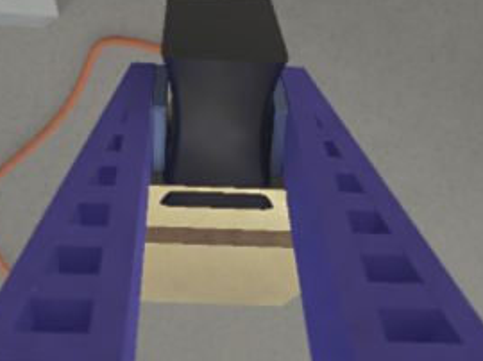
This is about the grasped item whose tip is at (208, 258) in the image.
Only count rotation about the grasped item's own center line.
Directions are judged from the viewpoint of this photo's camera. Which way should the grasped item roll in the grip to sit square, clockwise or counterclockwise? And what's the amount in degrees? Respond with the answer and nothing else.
0°
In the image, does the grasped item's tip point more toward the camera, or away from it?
away
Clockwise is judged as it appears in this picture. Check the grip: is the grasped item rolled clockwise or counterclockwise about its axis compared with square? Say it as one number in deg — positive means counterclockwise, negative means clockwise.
0
